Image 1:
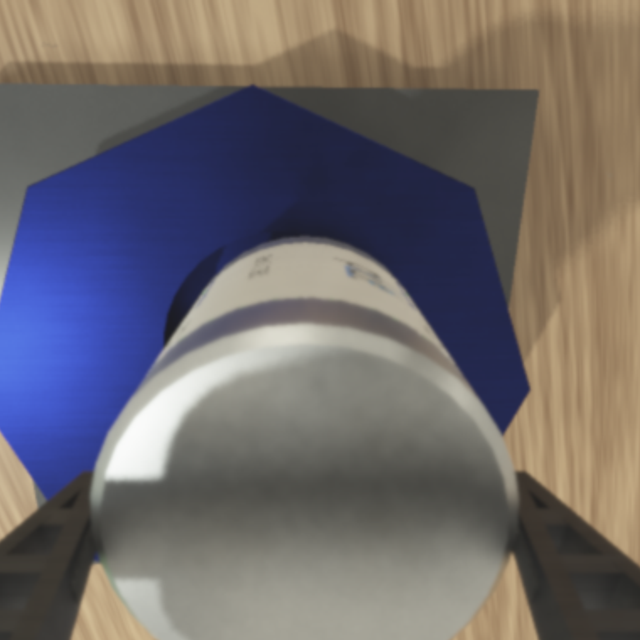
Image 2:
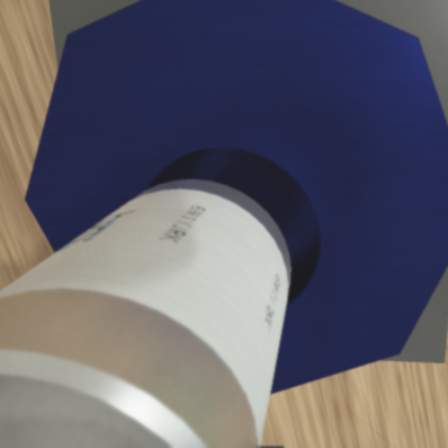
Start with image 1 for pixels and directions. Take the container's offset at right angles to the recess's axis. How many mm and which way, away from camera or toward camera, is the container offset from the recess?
4 mm toward the camera.

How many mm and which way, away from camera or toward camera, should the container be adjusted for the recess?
4 mm away from the camera.

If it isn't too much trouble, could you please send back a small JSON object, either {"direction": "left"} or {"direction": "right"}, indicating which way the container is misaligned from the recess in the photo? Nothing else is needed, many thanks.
{"direction": "right"}

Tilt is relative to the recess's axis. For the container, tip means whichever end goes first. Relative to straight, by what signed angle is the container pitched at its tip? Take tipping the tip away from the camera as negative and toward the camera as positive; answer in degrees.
-2°

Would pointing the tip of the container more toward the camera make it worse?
No

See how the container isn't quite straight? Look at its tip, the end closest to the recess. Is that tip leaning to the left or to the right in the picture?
Right

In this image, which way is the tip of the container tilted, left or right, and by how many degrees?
Right, 3 degrees
